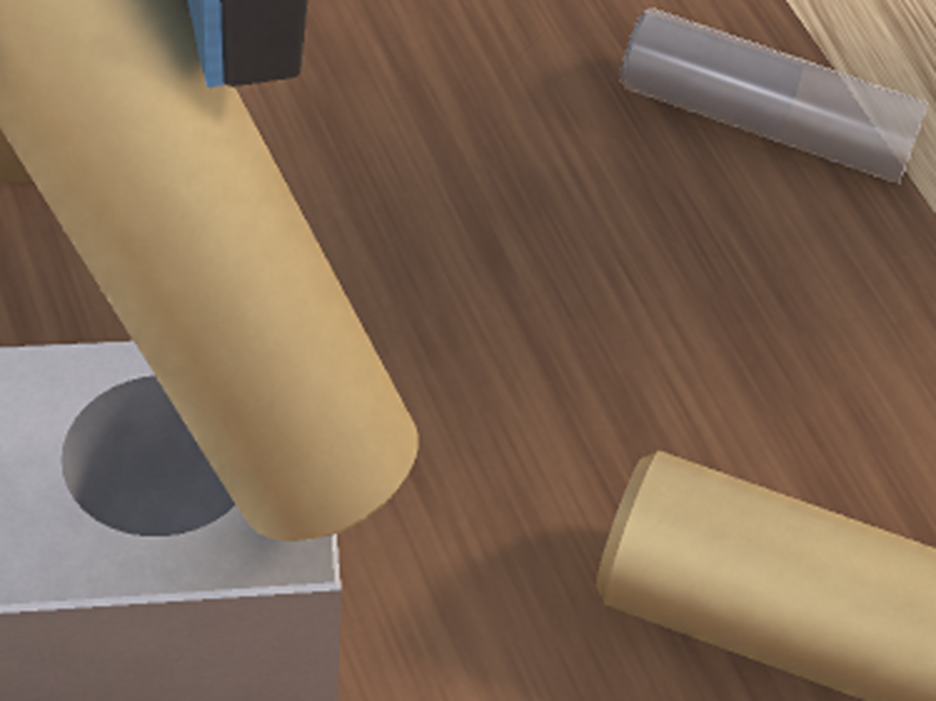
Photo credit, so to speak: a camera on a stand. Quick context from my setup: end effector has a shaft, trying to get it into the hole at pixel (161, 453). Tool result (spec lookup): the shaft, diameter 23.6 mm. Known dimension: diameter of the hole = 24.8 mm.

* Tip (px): (335, 480)
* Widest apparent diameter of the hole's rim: 199 px
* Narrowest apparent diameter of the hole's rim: 160 px
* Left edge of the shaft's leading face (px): (262, 508)
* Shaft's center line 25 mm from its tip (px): (249, 331)
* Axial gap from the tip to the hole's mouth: 6.3 mm
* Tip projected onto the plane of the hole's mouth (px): (335, 508)
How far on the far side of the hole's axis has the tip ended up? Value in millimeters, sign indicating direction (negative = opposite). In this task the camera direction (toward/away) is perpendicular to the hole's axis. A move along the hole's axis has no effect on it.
-9.7
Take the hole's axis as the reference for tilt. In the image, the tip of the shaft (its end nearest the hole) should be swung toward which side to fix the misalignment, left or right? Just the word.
left
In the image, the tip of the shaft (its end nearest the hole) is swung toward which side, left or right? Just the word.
right
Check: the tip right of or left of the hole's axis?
Right
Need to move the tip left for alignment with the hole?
Yes
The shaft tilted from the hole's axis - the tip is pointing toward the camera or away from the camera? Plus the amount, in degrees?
17 degrees toward
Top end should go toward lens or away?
toward
